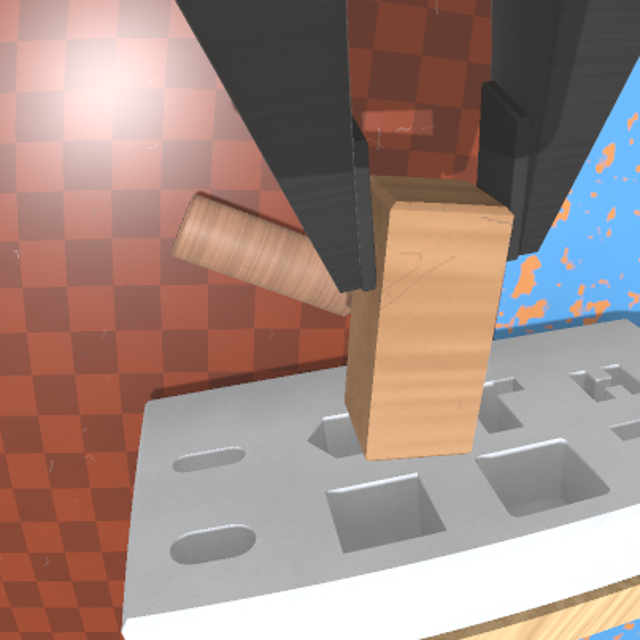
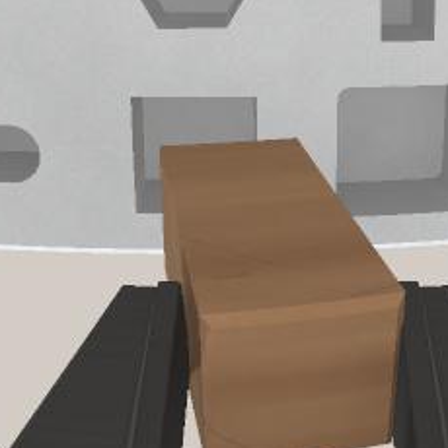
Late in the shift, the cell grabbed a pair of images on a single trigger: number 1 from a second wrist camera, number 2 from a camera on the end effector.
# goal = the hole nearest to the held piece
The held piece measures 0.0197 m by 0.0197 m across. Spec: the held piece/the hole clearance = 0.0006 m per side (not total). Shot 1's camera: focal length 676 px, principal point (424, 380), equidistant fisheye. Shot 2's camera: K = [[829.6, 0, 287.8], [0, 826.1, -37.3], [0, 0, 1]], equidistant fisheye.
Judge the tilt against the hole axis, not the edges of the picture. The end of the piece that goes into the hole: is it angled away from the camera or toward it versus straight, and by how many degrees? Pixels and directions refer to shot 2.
Toward the camera, 3°

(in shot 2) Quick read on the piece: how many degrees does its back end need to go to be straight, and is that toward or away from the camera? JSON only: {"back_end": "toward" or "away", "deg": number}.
{"back_end": "toward", "deg": 3}

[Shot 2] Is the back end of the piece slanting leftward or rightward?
It slants rightward.

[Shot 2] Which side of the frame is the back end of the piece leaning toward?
Right

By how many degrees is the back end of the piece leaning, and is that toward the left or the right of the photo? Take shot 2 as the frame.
9°, toward the right.

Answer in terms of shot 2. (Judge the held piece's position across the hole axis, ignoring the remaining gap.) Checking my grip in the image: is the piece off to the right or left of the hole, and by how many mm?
Right, 5.6 mm

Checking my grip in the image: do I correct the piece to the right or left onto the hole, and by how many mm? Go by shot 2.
Left, 5.6 mm

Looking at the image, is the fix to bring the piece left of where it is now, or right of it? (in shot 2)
The fix is to bring it left.
